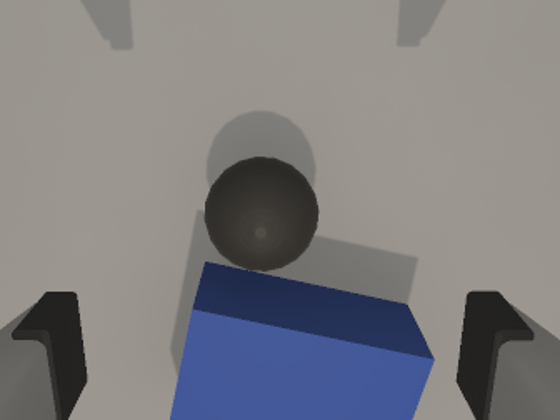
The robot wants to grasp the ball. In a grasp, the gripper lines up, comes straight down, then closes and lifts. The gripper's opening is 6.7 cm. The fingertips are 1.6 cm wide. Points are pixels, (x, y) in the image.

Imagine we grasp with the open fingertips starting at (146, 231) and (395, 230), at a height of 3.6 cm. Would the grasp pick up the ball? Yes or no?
No
